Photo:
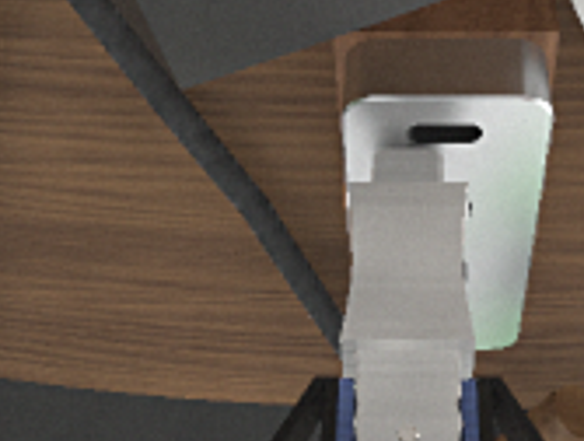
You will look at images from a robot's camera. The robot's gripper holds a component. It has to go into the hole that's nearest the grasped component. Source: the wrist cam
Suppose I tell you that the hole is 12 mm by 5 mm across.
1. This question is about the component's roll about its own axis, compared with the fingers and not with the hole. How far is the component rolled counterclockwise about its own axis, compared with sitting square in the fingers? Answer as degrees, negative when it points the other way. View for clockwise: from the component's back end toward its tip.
0
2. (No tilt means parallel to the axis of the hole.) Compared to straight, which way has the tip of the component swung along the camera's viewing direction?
Away from the camera
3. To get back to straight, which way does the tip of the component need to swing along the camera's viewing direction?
Toward the camera
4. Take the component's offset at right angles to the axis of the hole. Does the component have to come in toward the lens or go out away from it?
in
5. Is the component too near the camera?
No
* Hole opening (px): [445, 133]
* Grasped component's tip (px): [407, 156]
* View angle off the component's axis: 50°
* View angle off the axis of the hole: 51°
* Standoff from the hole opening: 1.2 mm
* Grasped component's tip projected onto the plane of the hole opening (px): [407, 151]
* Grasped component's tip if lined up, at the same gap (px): [445, 139]
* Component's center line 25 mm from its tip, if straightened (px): [407, 289]
